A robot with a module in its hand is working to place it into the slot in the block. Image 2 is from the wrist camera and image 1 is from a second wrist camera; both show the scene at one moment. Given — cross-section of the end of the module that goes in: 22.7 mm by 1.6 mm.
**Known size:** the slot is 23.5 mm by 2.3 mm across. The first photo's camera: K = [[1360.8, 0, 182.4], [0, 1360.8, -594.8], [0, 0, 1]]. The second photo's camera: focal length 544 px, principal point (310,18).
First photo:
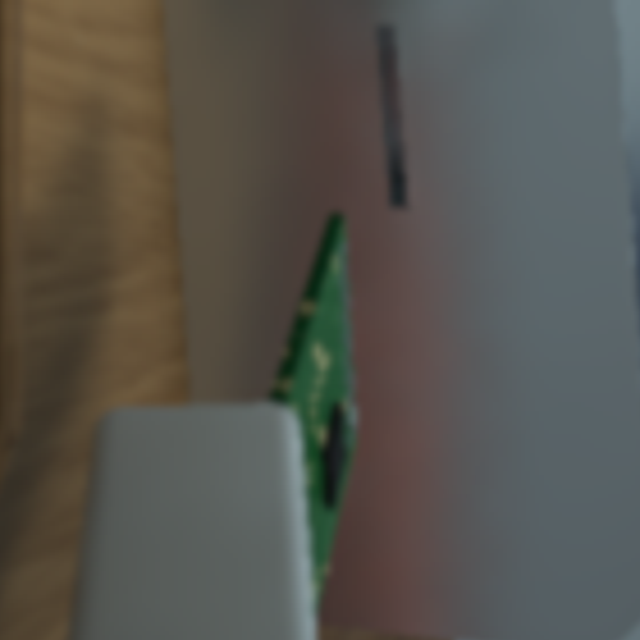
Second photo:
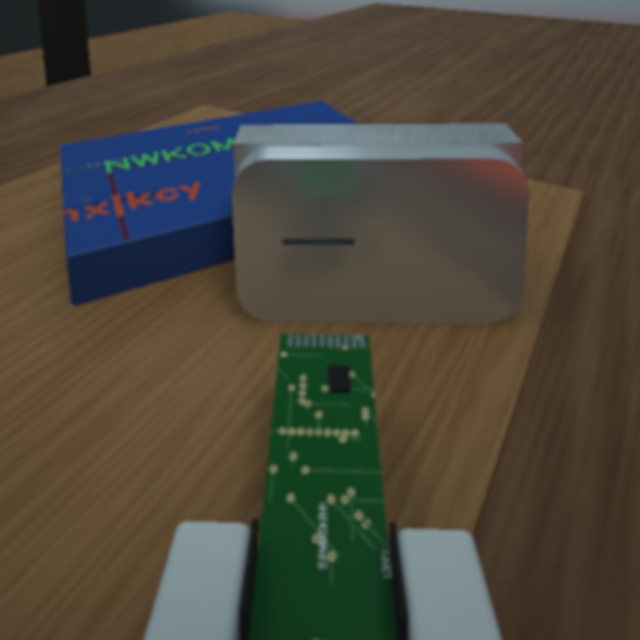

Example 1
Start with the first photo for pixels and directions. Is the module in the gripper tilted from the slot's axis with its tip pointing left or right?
Right

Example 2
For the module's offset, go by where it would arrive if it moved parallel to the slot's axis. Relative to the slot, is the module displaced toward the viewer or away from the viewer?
Away from the viewer

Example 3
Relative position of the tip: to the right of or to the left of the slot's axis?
Left

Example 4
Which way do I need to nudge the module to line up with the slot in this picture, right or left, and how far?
Right, 3 mm
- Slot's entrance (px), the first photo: (392,117)
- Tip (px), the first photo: (343,323)
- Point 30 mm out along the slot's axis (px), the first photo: (376,261)
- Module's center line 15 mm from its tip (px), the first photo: (314,430)
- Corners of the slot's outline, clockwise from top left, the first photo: (376,25), (395,25), (408,209), (389,208)
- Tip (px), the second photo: (324,336)
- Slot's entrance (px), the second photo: (318,242)
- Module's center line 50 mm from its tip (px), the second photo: (323,581)
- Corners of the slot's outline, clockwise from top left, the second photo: (282,238), (354,238), (354,245), (282,245)
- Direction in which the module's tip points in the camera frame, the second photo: [0.03, -0.26, 0.97]
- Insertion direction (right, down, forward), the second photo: [0.03, -0.17, 0.98]
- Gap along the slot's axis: 37 mm
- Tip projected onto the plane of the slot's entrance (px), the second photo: (325,250)
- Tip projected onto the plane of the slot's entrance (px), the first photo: (370,132)

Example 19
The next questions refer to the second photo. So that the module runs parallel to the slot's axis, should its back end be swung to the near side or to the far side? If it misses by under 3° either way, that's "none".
Near side

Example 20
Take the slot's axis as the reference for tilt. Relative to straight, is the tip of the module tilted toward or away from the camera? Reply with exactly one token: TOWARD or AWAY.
TOWARD
